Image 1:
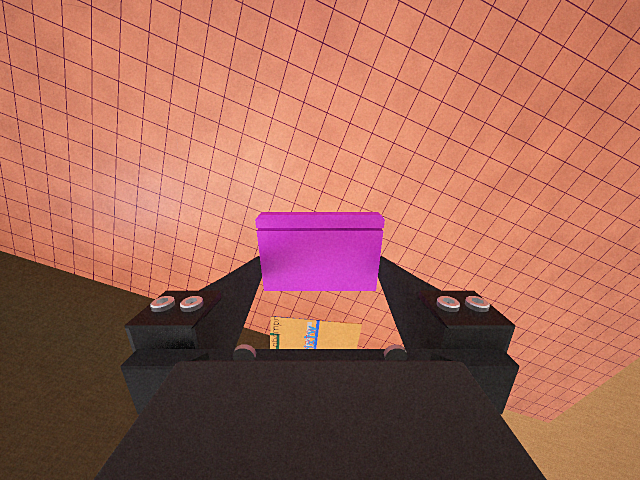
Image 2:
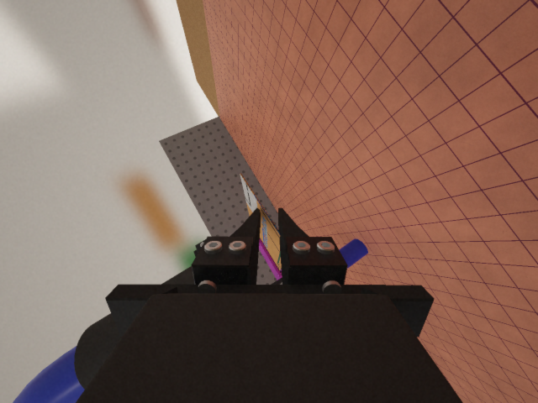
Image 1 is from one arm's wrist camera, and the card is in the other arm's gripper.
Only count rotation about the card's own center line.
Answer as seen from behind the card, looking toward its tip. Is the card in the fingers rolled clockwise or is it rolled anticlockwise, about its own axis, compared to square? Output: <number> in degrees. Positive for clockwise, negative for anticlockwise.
-31.4
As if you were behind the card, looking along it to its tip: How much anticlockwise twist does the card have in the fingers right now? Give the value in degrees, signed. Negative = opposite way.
+31.4
